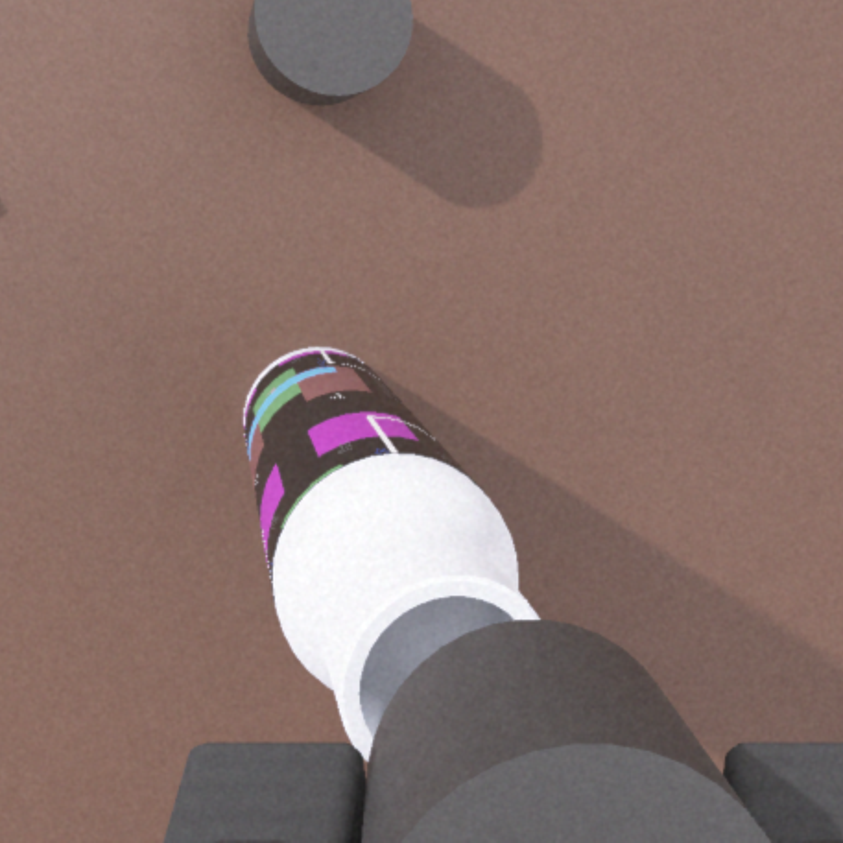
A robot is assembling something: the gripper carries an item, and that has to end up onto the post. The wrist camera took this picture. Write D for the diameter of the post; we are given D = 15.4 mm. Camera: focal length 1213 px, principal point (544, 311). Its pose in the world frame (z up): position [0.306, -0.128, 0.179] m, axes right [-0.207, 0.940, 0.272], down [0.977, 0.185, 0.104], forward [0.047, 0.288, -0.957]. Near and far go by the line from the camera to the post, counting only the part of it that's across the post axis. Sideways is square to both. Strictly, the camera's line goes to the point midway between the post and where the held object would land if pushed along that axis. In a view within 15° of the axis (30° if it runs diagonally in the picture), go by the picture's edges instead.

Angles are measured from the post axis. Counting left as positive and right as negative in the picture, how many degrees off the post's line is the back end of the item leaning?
5°
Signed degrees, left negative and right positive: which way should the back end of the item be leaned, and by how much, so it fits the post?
+5°
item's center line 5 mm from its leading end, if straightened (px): (549, 818)
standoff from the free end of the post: 12 mm
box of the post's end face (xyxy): [339, 576, 554, 789]
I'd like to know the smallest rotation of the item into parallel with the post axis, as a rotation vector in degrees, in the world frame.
[-10, 5, 0]
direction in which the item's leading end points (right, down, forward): [-0.12, 0.01, 0.99]
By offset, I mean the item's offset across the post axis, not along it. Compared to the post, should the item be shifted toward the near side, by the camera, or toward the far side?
Toward the near side, 2 mm.
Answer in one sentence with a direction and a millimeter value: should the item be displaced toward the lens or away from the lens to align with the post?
It should be displaced 2 mm toward the lens.
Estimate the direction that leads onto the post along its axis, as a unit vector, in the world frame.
[0.00, 0.00, -1.00]
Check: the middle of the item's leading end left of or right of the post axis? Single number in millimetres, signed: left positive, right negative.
-2
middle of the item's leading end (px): (527, 777)
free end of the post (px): (449, 683)
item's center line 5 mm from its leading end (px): (536, 810)
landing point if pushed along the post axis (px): (484, 700)
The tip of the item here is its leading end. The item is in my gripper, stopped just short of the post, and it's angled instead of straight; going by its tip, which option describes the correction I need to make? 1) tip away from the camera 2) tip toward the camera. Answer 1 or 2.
2
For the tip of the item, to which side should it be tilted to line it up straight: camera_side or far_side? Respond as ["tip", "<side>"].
["tip", "camera_side"]
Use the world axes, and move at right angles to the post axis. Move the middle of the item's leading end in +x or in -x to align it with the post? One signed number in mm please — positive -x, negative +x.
1
